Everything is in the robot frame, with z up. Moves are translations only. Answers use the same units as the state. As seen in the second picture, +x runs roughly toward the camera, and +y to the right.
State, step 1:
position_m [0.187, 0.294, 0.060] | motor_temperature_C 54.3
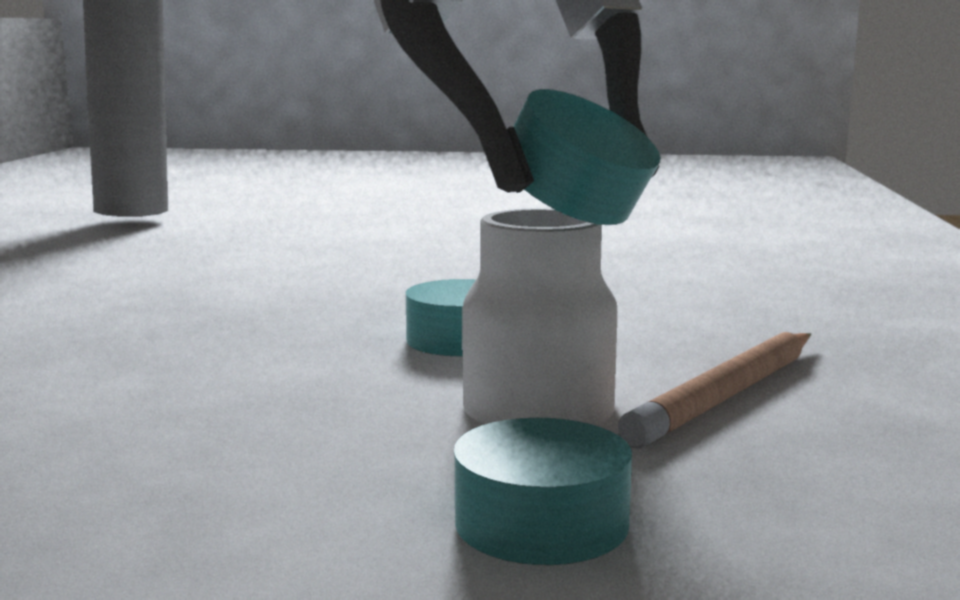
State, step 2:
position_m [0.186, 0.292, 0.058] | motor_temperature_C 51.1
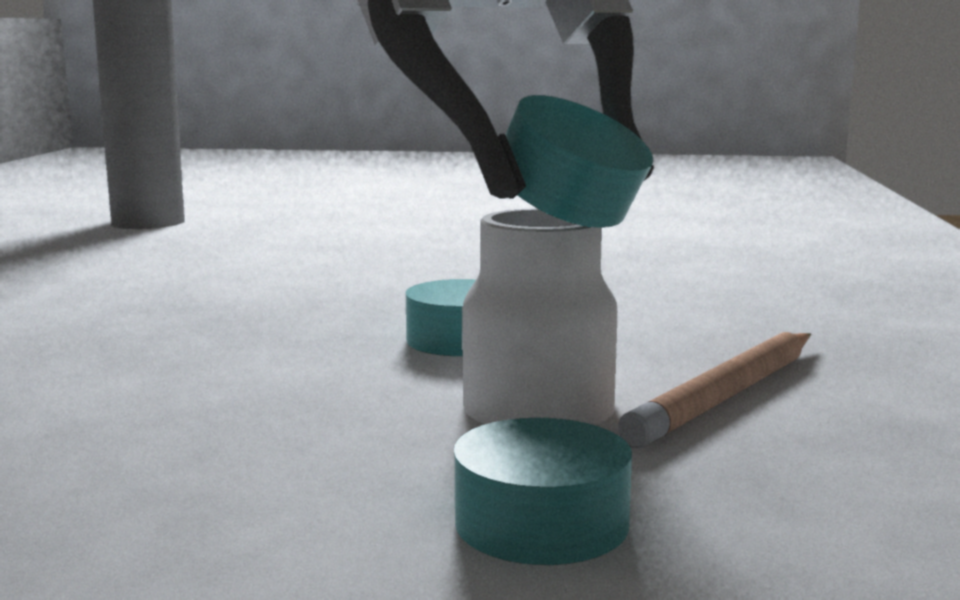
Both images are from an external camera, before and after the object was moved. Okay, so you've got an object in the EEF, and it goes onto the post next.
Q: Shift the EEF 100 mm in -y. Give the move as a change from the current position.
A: [0.000, -0.100, 0.000]
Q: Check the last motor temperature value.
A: 51.1 C
